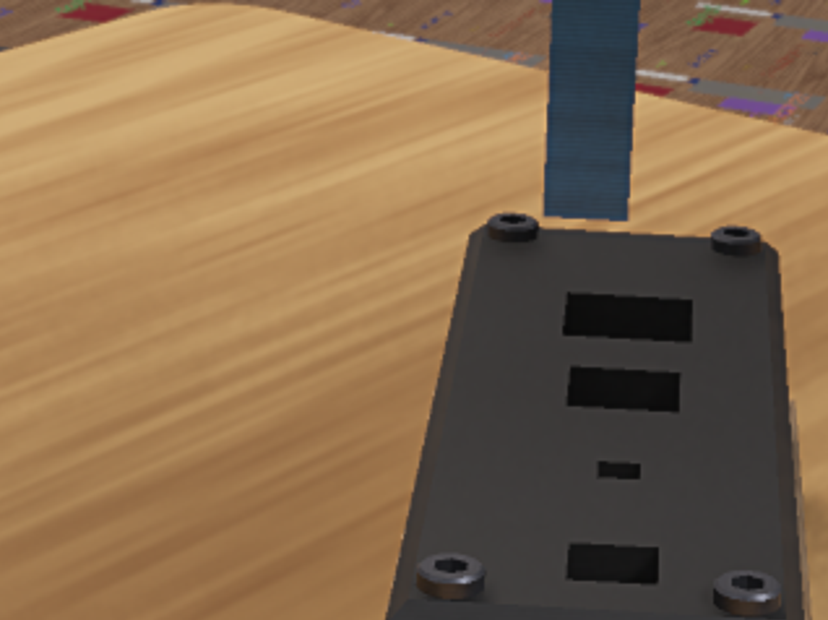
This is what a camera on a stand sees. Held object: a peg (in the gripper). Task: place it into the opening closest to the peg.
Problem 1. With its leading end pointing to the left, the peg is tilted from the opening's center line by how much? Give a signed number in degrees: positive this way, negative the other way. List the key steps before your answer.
Leading end at (586, 206)
10 mm back along its center line: (591, 95)
If it were straight, that would be at (591, 95)
The difference has a component of 0.0 px to the left
At about 11.5 px/mm, that's 0.0 / 11.5 = 0.0 mm
Its rear end leans asin(0.0 / 10) = 0° that way
So: 0
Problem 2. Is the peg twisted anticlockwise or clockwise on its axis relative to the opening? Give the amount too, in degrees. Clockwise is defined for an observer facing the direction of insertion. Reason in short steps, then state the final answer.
Across its leading end, its midline runs from (543, 204) to (628, 208)
Matched to the opening, that would run from (543, 203) to (628, 208)
So it's rolled about 1° anticlockwise
So: anticlockwise, 1°
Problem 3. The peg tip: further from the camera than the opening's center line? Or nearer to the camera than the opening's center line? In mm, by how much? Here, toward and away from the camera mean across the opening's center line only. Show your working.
Leading end at (586, 206), opening at (612, 563)
Gap along the axis ≈ 34.4 mm
Pushed straight in, it lands at (568, 561)
Its miss has a component of 0.7 px nearer to the camera
Scale that way ≈ 4.4 px/mm
Offset = 0.7 / 4.4 = 0.2 mm
So: nearer, 0.2 mm
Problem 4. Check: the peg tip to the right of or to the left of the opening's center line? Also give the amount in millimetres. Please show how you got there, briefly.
Leading end at (586, 206), opening at (612, 563)
Gap along the axis ≈ 34.4 mm
Pushed straight in, it lands at (568, 561)
Its miss has a component of 44.3 px to the left
Scale that way ≈ 10.74 px/mm
Offset = 44.3 / 10.74 = 4.1 mm
So: left, 4.1 mm
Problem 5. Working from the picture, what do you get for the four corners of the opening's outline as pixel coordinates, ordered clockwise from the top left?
(568, 542), (659, 547), (658, 585), (565, 579)
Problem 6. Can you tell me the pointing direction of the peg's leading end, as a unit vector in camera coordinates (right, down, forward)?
[-0.06, 0.90, 0.43]
